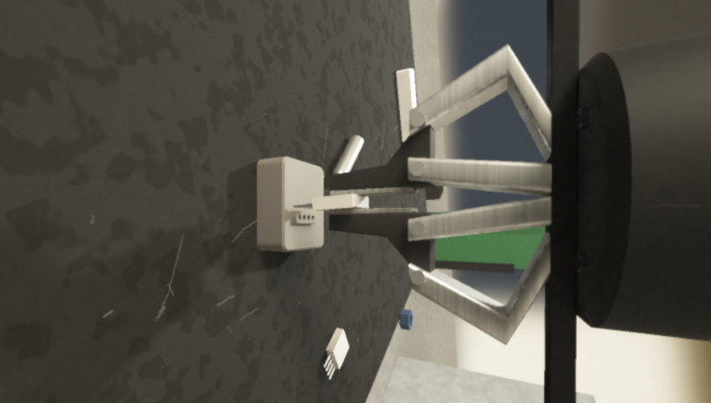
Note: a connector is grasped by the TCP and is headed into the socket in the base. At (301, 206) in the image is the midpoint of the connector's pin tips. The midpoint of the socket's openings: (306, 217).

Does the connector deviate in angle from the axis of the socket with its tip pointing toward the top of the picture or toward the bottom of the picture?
Down
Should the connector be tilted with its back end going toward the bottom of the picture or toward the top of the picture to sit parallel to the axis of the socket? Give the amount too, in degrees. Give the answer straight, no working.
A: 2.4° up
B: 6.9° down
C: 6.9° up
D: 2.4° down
D
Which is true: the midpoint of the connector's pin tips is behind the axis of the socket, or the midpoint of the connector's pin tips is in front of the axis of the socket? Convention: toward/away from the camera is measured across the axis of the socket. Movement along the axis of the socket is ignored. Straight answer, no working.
In front
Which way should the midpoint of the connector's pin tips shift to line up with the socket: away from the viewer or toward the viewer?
Away
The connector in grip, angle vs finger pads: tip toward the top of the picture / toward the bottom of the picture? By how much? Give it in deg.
Down, 2.5°
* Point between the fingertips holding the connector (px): (334, 203)
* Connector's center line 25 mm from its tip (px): (361, 201)
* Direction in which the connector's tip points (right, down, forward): [-0.86, 0.04, 0.51]
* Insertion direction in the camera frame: [-0.86, 0.00, 0.51]
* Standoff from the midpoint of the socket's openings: 1 mm
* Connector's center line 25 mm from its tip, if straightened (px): (361, 204)
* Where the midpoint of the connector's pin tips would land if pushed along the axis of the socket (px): (298, 206)
